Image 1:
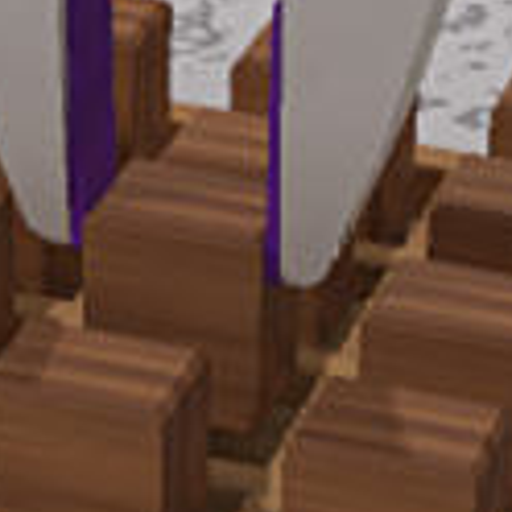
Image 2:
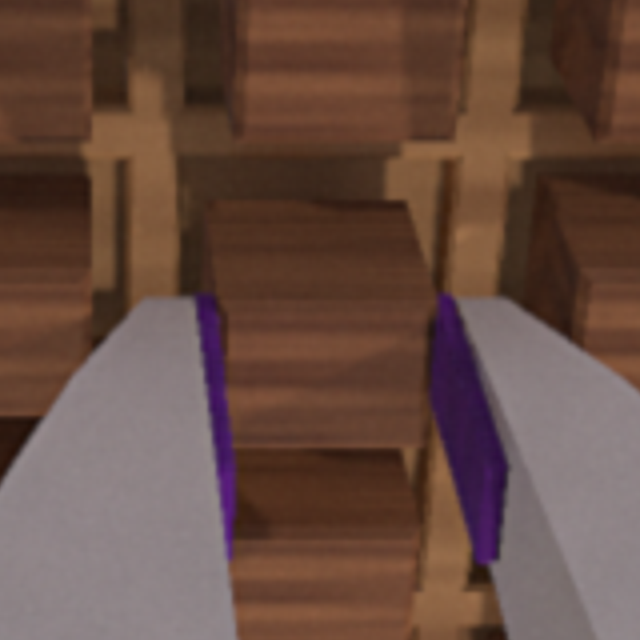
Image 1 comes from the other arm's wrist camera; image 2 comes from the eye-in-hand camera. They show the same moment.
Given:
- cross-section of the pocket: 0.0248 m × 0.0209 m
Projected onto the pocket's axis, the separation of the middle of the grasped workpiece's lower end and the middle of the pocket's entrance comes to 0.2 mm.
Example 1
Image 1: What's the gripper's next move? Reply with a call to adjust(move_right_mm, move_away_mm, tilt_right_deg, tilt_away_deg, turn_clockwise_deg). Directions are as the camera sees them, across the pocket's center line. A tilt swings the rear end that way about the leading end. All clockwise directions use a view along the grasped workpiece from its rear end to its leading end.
adjust(-1.3, 0.2, 0, 0, 0)
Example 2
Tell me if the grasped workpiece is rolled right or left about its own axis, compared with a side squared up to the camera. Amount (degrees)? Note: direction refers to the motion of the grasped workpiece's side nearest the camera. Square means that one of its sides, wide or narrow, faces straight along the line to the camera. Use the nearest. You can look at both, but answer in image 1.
Left, 18°
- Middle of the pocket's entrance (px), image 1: [179, 395]
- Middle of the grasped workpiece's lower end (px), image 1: [191, 394]
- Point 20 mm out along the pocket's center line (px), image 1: [181, 215]
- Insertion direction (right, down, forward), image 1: [-0.06, 0.75, 0.65]
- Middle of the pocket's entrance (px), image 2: [314, 263]
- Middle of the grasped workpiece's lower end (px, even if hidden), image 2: [300, 266]
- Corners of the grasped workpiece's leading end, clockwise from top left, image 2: [213, 204], [394, 204], [385, 326], [209, 326]
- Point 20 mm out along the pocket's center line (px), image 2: [336, 366]
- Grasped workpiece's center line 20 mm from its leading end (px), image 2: [322, 370]
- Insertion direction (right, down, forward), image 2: [0.00, -0.48, 0.88]
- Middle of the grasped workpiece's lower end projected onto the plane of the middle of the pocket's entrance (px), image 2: [300, 265]
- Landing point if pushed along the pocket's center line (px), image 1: [191, 396]
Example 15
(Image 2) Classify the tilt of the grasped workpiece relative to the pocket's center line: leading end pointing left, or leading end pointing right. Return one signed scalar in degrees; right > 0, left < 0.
0
